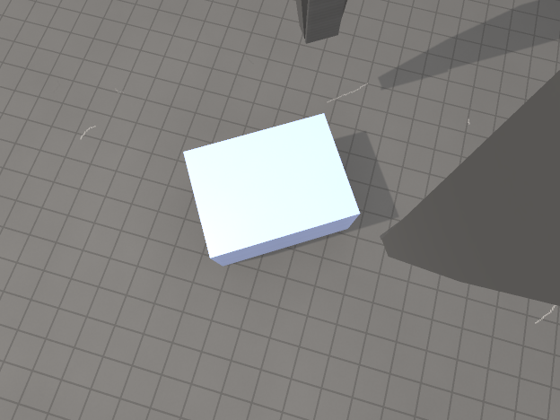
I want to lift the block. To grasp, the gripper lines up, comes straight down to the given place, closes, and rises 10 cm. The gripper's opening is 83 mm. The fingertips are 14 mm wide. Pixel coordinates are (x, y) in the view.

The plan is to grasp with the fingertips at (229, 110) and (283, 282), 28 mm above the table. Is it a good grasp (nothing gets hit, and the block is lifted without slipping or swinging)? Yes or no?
Yes
